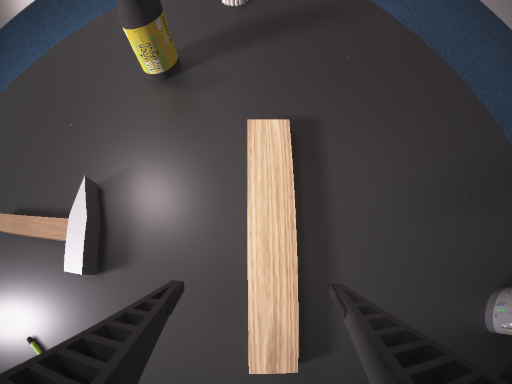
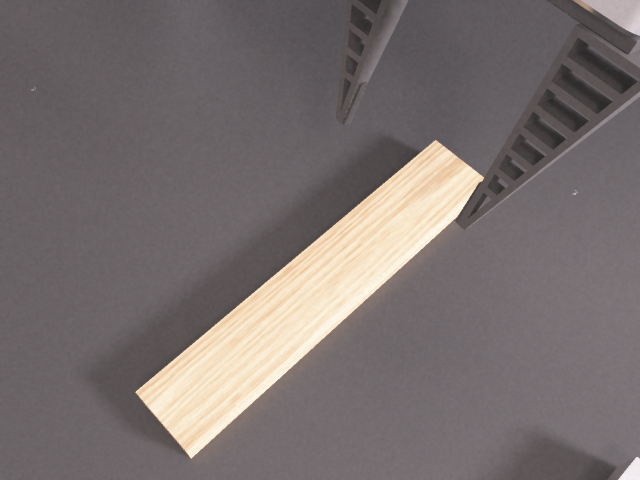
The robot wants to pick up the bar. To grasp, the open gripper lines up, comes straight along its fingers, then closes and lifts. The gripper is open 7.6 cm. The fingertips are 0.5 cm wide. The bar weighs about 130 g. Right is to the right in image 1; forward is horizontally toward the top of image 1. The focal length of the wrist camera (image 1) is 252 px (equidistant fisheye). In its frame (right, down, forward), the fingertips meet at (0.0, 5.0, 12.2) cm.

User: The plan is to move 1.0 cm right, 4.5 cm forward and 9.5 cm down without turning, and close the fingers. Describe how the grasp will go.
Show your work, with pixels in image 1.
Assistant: Open fingertips: (226, 230) and (309, 231)
Their height above the table: 1.4 cm
Way in: clear.
The fingers overlap it by 0.7 cm from their tips.
Width at the pads: 4.3 cm
Once gripped, the pads press on it head-on.
Weight: about 130 g
Center of mass: (271, 241)
The pads can hold that.
Answer: It's held firmly, and lifts cleanly.
